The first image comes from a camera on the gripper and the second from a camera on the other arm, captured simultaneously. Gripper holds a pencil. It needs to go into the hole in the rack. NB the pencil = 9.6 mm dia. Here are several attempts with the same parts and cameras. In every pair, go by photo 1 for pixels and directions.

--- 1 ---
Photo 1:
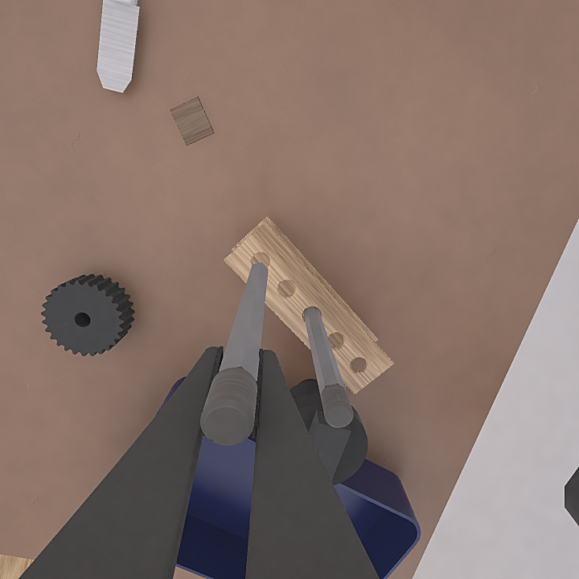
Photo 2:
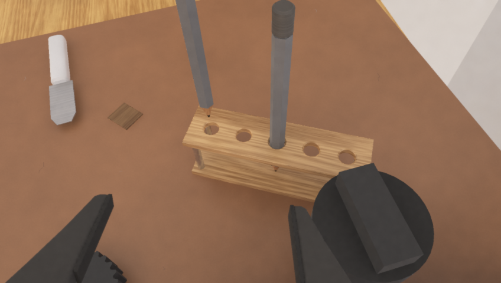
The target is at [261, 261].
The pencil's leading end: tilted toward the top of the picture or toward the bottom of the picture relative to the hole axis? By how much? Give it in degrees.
0.0°

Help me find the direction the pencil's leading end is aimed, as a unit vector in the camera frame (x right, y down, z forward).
[-0.03, -0.27, 0.96]

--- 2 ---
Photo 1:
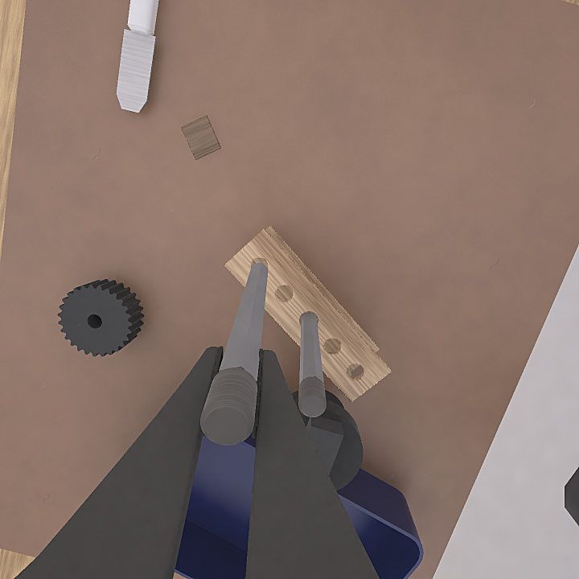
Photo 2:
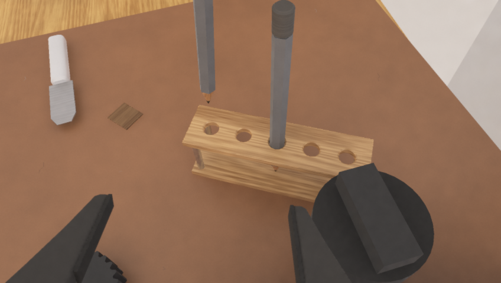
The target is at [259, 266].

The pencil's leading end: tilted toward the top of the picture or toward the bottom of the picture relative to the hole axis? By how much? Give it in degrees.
3.4° up

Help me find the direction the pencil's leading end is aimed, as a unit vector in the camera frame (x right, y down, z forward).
[-0.03, -0.27, 0.96]

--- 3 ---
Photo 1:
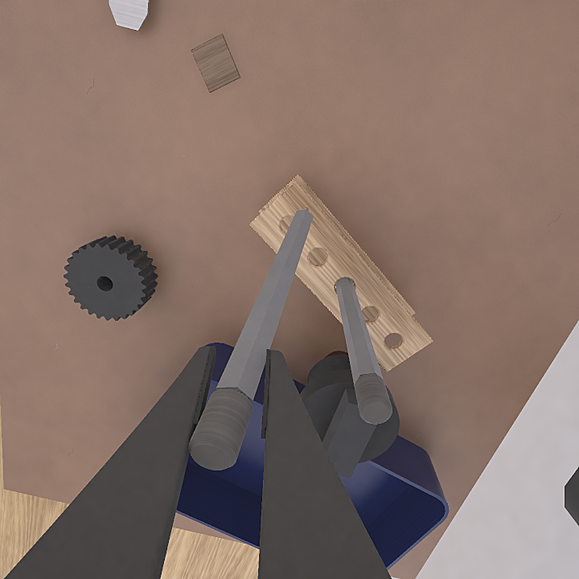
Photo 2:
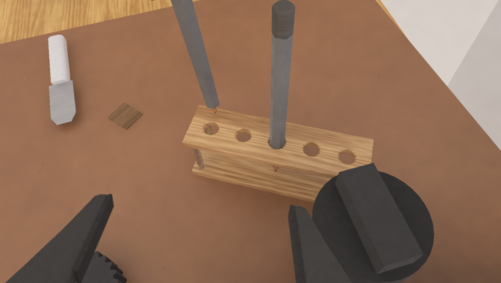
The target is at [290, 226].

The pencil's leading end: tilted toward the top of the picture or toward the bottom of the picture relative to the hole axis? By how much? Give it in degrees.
9.9° up

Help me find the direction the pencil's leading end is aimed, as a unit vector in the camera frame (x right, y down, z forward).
[0.17, -0.52, 0.84]

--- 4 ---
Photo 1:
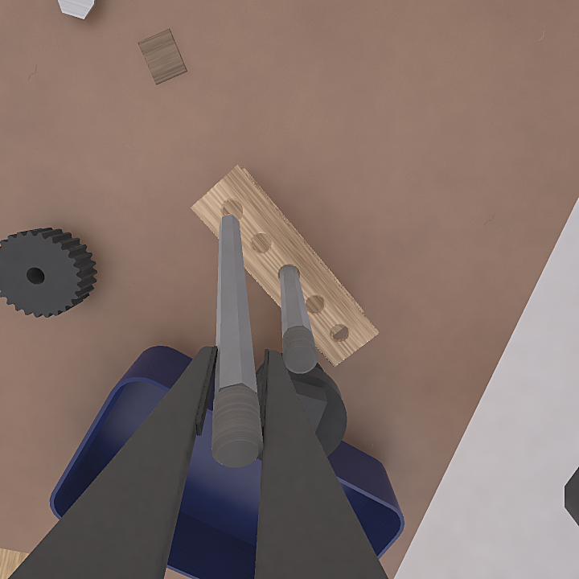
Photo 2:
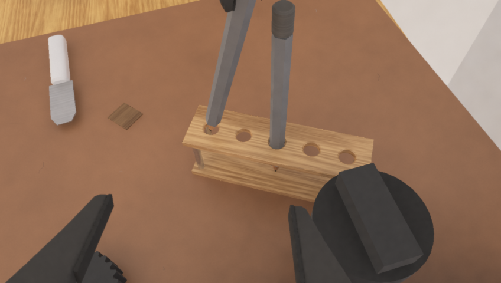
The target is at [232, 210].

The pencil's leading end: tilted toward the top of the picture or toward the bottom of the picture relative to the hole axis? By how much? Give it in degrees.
14.5° up

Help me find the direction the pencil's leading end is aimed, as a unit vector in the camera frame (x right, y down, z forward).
[-0.15, -0.49, 0.86]

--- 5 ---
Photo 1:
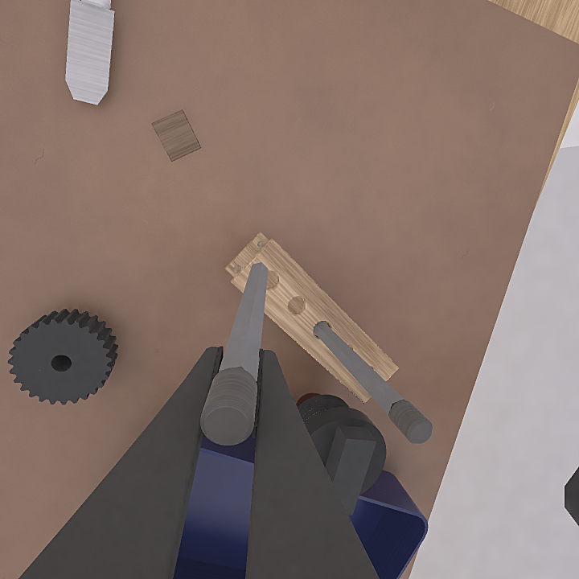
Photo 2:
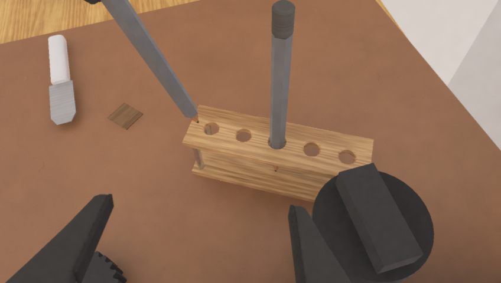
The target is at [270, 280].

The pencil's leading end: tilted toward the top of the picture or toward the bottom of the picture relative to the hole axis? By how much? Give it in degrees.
1.4° up

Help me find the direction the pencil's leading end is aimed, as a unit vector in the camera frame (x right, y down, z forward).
[-0.03, -0.27, 0.96]
